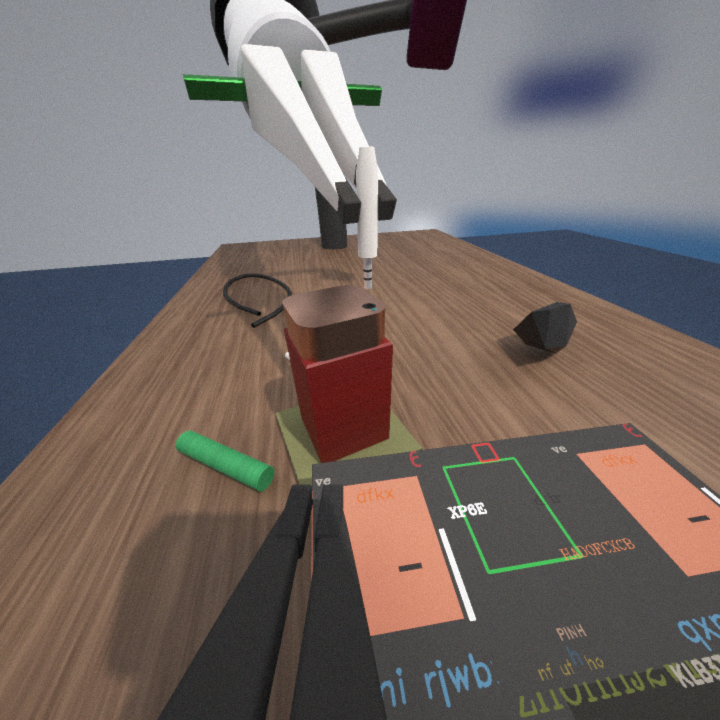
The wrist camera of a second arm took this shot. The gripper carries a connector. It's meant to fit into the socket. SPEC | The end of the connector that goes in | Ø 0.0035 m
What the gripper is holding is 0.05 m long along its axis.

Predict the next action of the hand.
It's lined up and straight, so push it straight in.
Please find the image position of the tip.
(367, 288)
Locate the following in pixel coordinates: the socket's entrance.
(369, 306)
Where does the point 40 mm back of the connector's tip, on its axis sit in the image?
(367, 180)
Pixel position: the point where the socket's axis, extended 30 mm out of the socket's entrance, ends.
(368, 234)
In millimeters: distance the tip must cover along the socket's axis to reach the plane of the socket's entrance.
8.2 mm
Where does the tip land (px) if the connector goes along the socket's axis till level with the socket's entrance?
(368, 306)
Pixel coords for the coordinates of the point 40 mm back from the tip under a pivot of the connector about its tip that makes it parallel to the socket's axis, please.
(366, 180)
